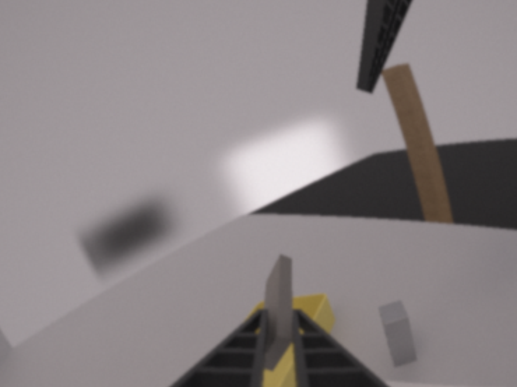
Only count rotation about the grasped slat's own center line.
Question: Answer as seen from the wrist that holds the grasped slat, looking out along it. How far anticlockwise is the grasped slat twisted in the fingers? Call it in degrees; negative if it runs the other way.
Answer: -24
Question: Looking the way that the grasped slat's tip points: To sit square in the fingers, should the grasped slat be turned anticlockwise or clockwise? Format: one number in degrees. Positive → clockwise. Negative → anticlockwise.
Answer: -24
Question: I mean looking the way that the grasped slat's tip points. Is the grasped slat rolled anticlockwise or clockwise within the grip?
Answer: clockwise
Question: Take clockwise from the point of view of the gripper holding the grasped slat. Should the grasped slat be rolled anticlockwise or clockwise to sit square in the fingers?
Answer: anticlockwise
